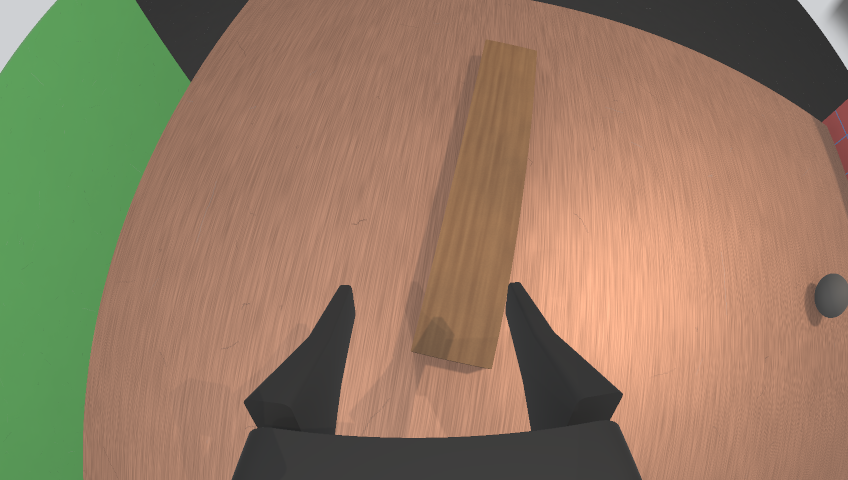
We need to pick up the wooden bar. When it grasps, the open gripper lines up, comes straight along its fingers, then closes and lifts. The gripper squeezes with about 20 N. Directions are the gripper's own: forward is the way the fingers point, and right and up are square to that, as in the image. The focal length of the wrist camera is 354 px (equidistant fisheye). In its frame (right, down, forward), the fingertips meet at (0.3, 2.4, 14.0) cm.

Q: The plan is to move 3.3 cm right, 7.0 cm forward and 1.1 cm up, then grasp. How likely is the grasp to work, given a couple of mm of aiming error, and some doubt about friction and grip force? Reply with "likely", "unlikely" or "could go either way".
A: likely

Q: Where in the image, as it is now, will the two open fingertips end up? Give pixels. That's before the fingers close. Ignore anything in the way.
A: (431, 211) and (537, 210)

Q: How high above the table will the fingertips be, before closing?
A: 2.1 cm

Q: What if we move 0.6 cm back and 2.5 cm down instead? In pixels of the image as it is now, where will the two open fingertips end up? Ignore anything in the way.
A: (359, 354) and (502, 352)
